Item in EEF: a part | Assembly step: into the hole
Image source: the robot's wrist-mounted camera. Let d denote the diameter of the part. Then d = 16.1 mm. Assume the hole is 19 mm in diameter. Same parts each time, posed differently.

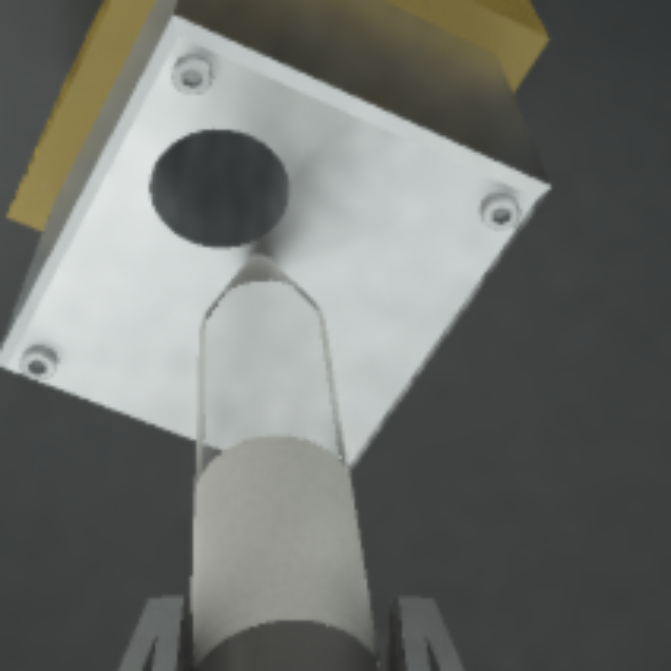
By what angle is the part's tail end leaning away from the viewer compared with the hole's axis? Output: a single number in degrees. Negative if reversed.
-3.7
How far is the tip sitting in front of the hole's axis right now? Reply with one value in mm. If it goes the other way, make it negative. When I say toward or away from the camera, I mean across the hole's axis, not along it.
-12
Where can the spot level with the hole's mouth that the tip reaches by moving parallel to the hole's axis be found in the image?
(258, 264)

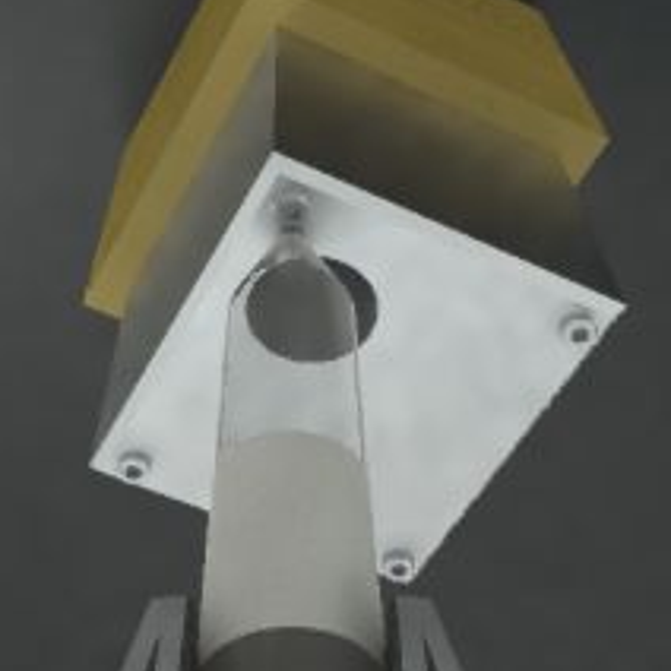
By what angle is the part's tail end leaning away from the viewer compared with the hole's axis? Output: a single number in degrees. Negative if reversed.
0.0
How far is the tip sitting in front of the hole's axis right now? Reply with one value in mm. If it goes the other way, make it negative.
12
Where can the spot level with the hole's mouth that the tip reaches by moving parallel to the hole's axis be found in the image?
(290, 243)

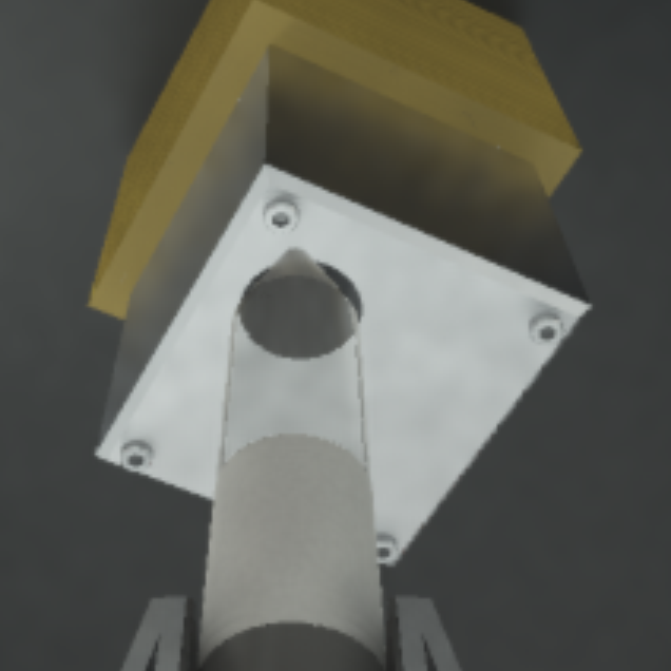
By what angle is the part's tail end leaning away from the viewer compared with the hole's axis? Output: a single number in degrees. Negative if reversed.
-2.4
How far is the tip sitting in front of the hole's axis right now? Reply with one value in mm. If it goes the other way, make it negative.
17
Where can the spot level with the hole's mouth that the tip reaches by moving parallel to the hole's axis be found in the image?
(295, 215)
